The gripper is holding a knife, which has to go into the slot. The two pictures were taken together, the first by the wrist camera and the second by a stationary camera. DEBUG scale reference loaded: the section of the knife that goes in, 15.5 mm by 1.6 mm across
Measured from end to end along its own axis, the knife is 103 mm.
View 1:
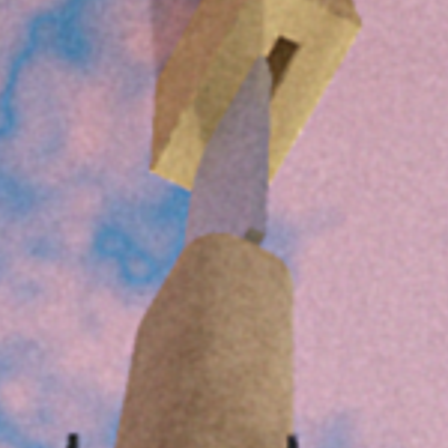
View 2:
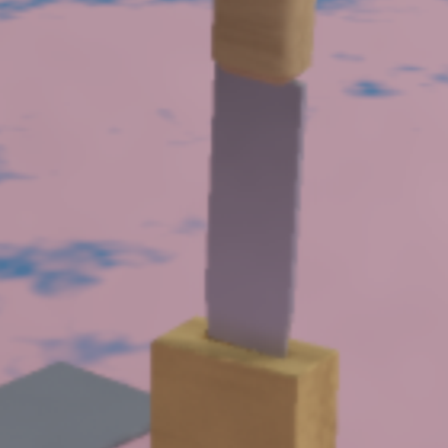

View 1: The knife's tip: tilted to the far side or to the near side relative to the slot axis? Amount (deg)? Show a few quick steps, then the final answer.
Tip at x=233, y=105
50 mm back along its center line: x=212, y=324
If it were straight, that would be at x=251, y=307
The difference has a component of 13.2 px to the far side
At about 10.56 px/mm, that's 13.2 / 10.56 = 1.2 mm
Its back end leans asin(1.2 / 50) = 1° that way, so its tip points to the near side
Answer: near side, 1°
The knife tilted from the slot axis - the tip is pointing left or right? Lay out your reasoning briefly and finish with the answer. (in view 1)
Tip at x=233, y=105
50 mm back along its center line: x=212, y=324
If it were straight, that would be at x=251, y=307
The difference has a component of 40.9 px left
At about 12.04 px/mm, that's 40.9 / 12.04 = 3.4 mm
Its back end leans asin(3.4 / 50) = 4° that way, so its tip points right
Answer: right
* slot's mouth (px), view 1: x=255, y=100
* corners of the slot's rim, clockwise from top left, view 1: x=279, y=34, x=300, y=44, x=231, y=164, x=211, y=154
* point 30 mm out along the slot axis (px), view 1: x=269, y=204
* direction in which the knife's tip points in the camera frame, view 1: [0.06, -0.32, 0.94]
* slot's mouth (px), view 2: x=245, y=344
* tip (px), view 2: x=246, y=347
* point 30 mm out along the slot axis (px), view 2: x=248, y=165
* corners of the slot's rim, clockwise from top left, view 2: x=197, y=336, x=206, y=331, x=294, y=352, x=285, y=358
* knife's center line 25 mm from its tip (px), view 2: x=254, y=202
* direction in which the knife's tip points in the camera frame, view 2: [-0.06, 0.88, 0.46]
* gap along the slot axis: 0.6 mm
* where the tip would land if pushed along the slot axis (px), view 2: x=246, y=350
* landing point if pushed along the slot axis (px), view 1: x=233, y=103
